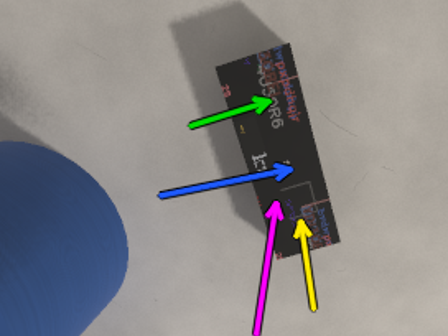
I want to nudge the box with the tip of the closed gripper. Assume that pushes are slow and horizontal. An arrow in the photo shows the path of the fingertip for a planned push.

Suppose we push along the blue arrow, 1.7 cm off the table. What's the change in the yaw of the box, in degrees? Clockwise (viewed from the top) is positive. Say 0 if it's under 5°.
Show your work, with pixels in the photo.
The push goes from (161, 195) to (289, 169).
In the photo, it goes mostly right.
The center of mass is at (283, 158).
The push's line passes below the center of mass.
Pushing right, below the center of mass, turns it counterclockwise.
Answer: -20
